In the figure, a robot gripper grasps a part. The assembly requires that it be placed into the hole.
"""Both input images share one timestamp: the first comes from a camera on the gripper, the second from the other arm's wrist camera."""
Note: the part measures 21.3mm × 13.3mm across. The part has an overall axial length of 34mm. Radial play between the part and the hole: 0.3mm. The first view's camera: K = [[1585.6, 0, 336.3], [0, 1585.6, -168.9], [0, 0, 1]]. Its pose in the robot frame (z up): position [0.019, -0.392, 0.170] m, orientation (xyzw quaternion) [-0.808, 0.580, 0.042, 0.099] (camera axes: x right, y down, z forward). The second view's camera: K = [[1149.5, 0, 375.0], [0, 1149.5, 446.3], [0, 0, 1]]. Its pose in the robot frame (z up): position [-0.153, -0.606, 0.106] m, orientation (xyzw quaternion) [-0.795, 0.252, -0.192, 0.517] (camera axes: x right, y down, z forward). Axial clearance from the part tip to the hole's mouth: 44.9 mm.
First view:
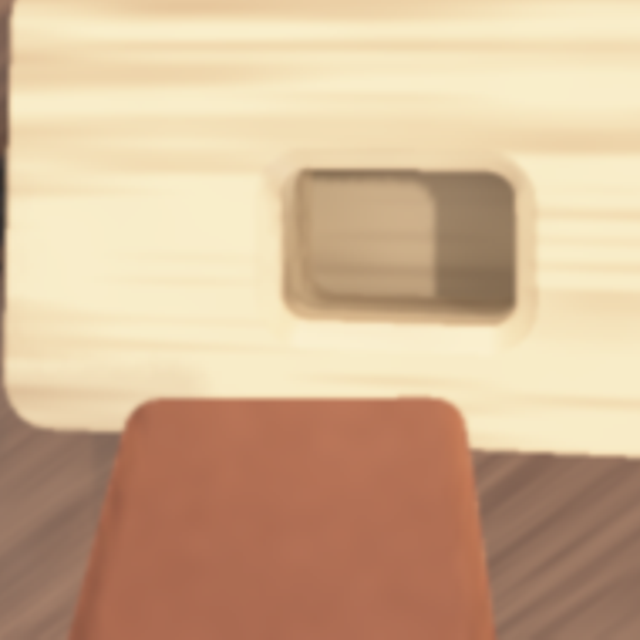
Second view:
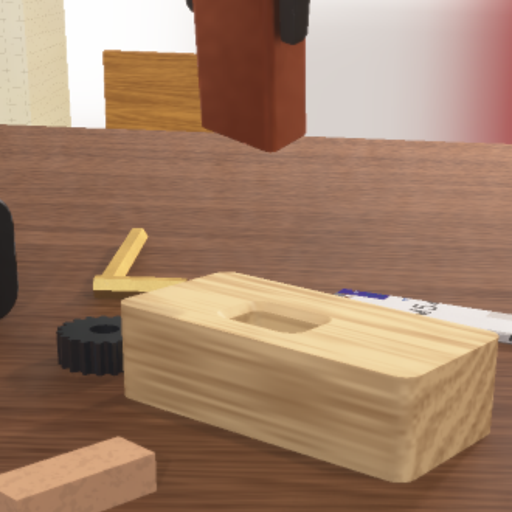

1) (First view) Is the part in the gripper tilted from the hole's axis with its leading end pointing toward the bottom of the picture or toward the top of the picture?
up

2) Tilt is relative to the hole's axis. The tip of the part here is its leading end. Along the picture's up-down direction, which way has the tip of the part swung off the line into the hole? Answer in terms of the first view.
Upward

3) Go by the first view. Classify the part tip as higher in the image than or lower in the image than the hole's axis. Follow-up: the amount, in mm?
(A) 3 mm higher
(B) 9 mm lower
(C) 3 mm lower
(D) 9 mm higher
B

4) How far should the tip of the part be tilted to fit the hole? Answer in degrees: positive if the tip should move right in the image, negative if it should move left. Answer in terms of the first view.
+10°

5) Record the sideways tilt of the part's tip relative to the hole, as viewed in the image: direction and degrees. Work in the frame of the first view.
Left, 10°

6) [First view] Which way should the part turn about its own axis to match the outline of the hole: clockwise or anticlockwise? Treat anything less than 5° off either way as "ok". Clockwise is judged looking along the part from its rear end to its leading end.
ok
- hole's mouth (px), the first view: [393, 249]
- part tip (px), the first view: [296, 494]
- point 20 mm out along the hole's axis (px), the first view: [356, 286]
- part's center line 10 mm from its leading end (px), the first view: [290, 595]
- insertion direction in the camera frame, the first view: [0.18, 0.11, 0.98]
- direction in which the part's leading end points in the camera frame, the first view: [0.01, -0.16, 0.99]
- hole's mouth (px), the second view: [274, 316]
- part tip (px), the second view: [253, 129]
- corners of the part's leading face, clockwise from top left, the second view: [197, 126], [236, 105], [310, 133], [271, 155]
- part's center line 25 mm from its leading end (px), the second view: [249, 17]
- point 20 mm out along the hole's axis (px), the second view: [275, 234]
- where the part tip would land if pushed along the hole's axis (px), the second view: [253, 324]
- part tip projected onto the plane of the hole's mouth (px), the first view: [399, 346]
